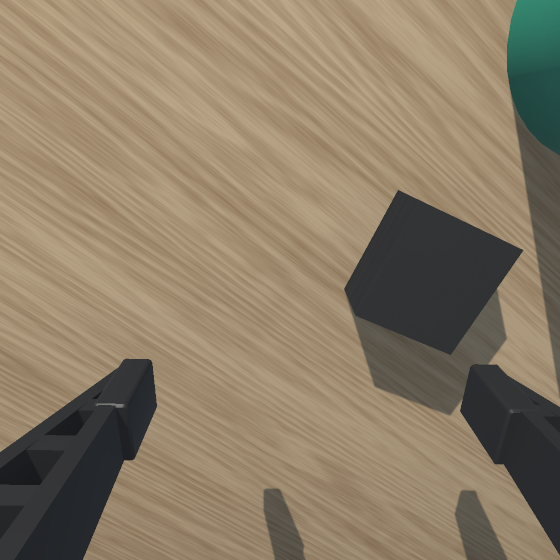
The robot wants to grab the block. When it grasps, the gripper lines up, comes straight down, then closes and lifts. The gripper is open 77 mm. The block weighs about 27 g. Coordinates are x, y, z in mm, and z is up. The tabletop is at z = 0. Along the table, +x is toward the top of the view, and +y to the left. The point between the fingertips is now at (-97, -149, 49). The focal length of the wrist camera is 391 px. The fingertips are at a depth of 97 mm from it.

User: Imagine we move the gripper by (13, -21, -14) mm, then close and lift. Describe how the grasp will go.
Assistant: The fingers miss it, and close on air.

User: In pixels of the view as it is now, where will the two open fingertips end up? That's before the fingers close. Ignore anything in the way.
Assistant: (244, 313) and (527, 318)
